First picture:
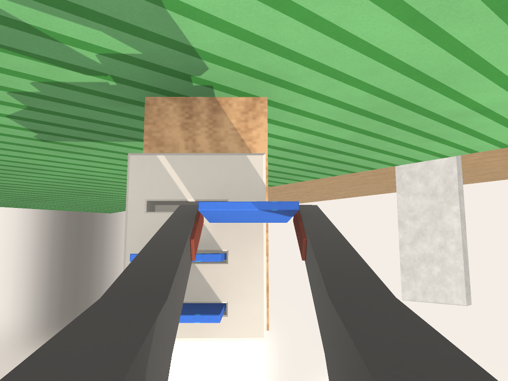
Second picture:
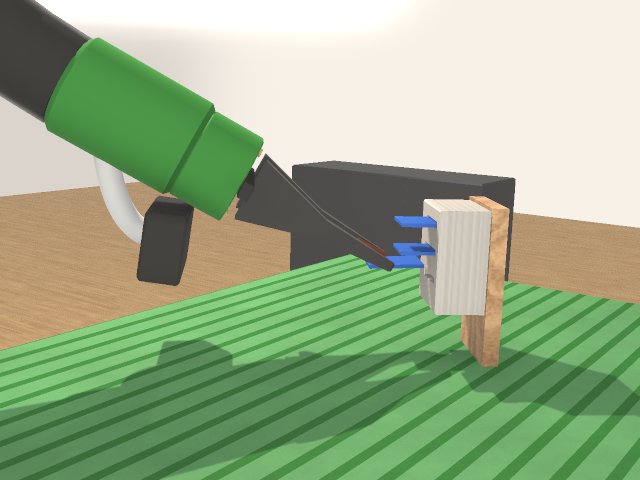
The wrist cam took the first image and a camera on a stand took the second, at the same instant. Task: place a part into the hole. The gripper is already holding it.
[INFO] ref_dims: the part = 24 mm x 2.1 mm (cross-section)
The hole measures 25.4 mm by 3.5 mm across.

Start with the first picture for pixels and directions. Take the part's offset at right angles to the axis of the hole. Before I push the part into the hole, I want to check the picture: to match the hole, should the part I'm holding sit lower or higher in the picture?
higher
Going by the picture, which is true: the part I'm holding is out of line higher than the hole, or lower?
lower
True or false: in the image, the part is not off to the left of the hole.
True
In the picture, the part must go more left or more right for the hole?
More left
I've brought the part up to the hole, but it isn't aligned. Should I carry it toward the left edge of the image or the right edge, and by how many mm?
The left edge, 19.4 mm
